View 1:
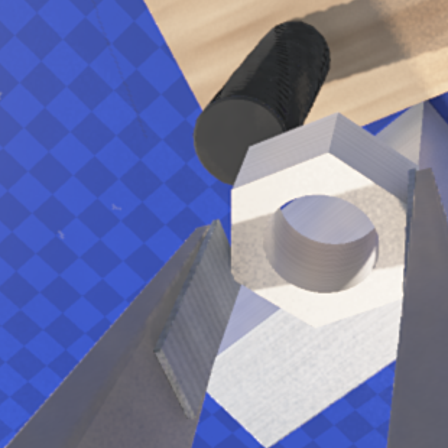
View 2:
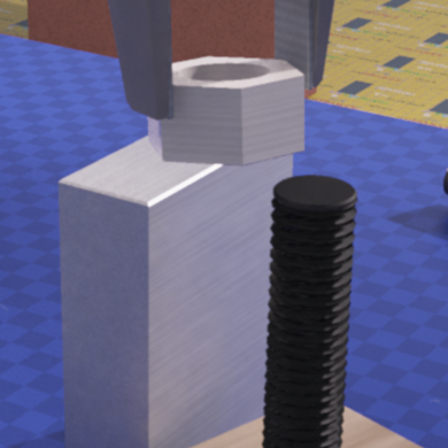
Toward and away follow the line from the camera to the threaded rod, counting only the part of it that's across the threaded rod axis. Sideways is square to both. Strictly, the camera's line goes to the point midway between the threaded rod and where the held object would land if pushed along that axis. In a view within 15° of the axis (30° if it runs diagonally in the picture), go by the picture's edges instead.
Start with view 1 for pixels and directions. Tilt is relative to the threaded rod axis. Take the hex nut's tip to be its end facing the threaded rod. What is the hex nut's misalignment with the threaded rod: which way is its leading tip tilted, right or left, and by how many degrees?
Left, 3.5 degrees
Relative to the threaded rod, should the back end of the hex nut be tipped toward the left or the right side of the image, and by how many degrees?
Toward the left side, 3.5 degrees
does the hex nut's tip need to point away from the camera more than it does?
yes
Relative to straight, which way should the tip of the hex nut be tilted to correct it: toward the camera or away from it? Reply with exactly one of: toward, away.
away
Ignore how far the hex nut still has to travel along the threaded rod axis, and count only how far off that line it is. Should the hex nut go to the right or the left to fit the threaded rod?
It should go to the left.
